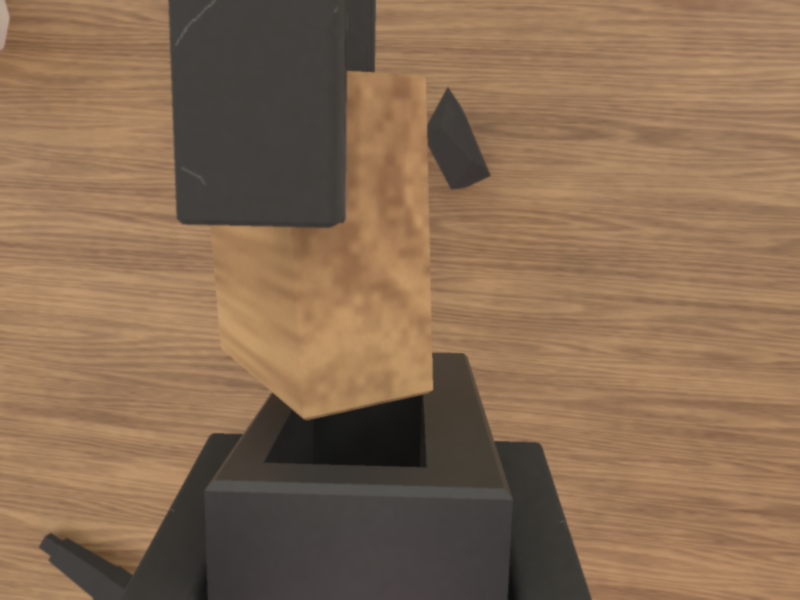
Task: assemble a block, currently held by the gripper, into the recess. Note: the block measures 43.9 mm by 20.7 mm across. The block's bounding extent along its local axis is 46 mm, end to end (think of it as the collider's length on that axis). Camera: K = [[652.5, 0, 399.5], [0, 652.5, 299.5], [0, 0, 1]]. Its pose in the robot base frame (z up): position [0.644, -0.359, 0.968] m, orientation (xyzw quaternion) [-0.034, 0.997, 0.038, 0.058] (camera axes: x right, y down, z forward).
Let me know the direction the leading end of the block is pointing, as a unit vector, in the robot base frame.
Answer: [-0.08, 0.99, -0.13]
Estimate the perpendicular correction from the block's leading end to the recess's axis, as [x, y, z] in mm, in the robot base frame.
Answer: [-7.9, -0.2, 0.3]
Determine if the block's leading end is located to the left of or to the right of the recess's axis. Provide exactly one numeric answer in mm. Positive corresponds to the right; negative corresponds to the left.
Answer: -8
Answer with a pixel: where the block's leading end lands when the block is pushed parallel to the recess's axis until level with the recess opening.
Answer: (314, 405)
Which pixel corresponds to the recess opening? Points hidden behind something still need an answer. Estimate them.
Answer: (358, 408)
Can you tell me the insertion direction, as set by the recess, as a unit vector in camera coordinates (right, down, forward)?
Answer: [-0.02, 0.98, 0.17]
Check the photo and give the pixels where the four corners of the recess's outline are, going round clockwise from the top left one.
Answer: (313, 370), (422, 372), (426, 467), (263, 462)
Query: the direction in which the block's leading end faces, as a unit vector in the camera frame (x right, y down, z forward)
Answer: [0.03, 0.98, 0.19]
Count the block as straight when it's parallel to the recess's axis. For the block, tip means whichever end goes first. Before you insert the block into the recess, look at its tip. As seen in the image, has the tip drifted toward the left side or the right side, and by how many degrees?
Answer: The right side, 3 degrees
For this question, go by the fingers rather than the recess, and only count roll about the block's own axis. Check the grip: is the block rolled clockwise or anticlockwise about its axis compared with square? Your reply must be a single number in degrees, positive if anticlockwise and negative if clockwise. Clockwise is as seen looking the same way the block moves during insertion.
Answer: 30
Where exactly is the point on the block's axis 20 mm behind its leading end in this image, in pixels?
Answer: (307, 253)
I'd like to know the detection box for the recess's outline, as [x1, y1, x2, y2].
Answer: [263, 370, 426, 467]
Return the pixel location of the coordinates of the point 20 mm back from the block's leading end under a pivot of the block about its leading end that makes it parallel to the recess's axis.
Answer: (313, 253)
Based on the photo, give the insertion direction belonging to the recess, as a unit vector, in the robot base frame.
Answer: [-0.03, 0.99, -0.10]
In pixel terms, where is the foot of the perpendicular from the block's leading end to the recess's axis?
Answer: (359, 372)
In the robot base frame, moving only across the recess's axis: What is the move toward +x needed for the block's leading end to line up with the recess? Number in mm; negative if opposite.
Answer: -8
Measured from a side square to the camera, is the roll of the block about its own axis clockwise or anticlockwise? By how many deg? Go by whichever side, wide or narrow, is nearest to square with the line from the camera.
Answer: Anticlockwise, 21 degrees
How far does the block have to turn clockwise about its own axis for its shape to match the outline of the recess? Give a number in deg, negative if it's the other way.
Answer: 30
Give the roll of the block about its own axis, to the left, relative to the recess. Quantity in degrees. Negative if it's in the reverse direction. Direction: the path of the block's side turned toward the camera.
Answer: -30
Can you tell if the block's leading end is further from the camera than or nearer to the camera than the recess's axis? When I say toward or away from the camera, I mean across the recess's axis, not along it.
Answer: Further
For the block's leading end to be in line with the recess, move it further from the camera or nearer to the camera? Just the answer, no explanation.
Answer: Nearer
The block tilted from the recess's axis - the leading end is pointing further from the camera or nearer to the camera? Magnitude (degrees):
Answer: Further, 1 degree
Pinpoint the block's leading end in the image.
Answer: (313, 369)
